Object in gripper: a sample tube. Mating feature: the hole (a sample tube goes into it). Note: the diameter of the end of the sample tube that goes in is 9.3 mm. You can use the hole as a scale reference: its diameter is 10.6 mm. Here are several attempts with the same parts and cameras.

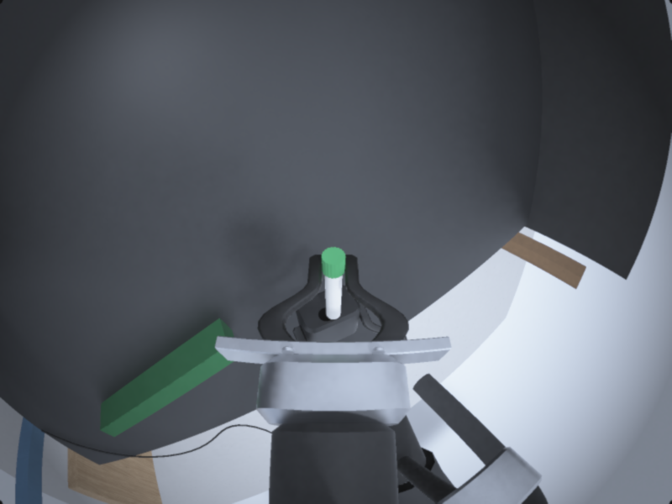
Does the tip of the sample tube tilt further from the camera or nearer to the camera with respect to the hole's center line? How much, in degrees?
0°
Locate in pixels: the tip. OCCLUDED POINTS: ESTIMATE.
(333, 313)
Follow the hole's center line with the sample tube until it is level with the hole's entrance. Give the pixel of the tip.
(333, 314)

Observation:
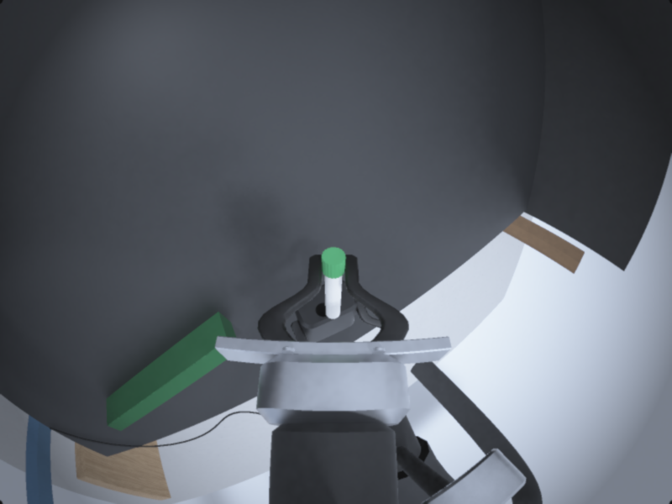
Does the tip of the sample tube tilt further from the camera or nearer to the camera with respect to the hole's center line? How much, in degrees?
nearer, 4°
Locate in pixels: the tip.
(332, 313)
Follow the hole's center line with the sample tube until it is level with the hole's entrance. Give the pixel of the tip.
(332, 314)

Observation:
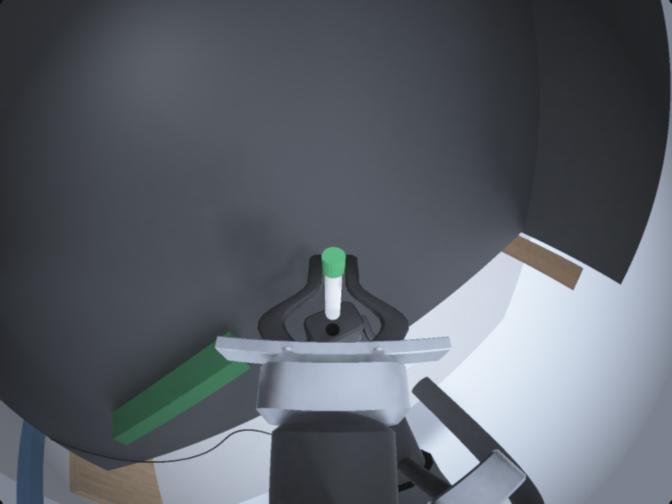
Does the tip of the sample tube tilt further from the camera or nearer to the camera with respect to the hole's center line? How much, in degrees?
0°
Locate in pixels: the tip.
(332, 314)
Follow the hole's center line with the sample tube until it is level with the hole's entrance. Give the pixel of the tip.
(332, 327)

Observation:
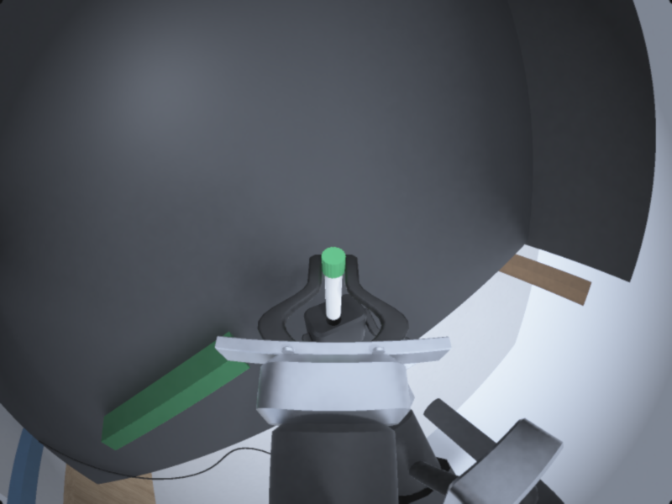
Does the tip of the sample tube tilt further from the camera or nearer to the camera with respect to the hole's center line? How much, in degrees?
further, 8°
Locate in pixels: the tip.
(333, 314)
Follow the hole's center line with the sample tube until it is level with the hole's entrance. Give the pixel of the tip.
(333, 322)

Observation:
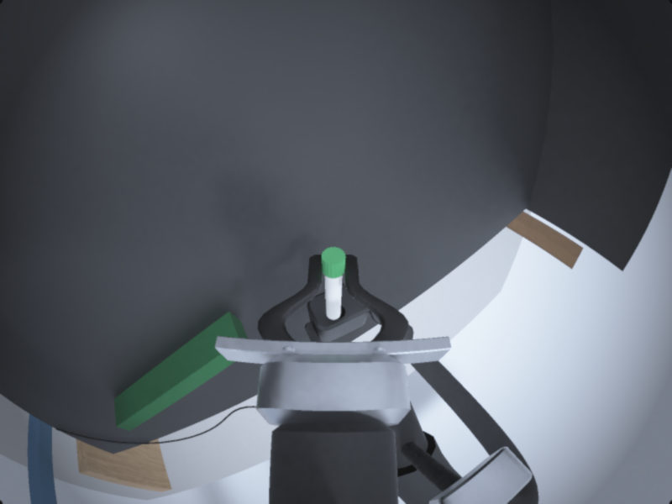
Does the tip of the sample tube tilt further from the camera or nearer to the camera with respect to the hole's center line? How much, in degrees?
nearer, 7°
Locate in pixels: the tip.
(333, 314)
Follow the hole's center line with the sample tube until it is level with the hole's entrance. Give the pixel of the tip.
(333, 316)

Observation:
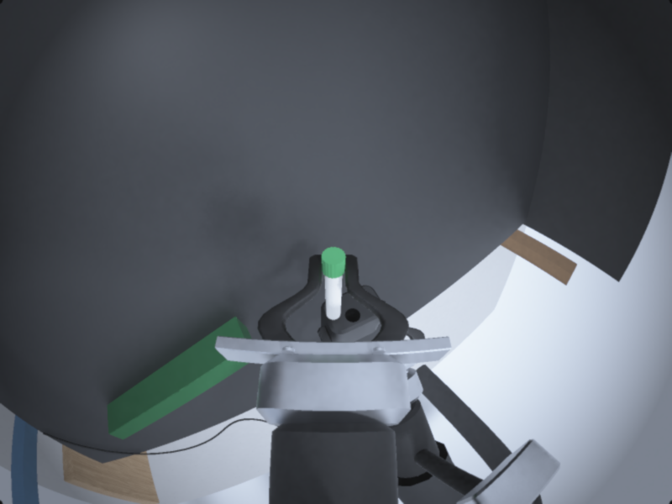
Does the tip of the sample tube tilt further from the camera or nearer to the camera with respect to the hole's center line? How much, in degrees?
nearer, 3°
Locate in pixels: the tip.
(333, 314)
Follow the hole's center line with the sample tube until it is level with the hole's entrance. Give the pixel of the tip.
(333, 315)

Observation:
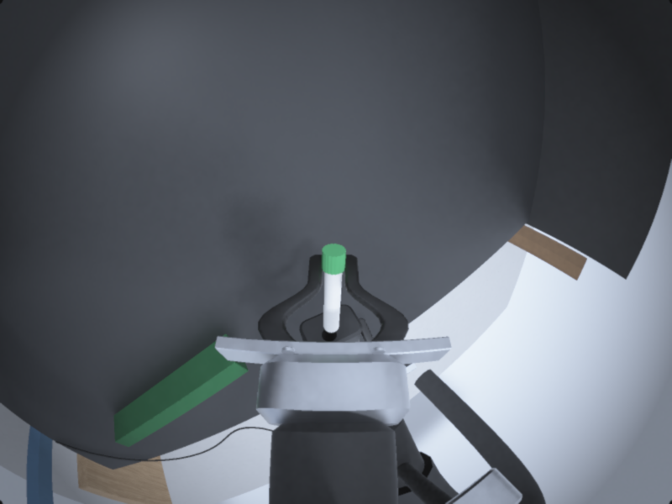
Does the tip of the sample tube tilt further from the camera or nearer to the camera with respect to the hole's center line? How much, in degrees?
nearer, 16°
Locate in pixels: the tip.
(331, 327)
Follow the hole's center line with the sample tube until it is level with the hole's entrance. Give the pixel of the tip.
(331, 337)

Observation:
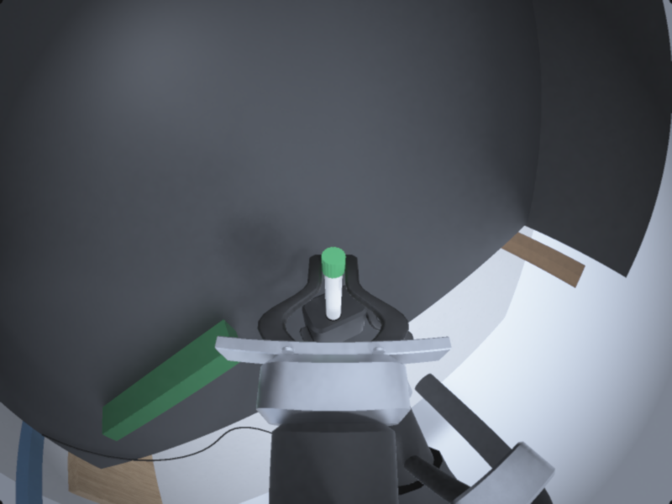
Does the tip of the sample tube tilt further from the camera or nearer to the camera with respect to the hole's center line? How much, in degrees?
0°
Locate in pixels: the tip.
(333, 314)
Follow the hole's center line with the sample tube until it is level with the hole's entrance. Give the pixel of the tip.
(333, 314)
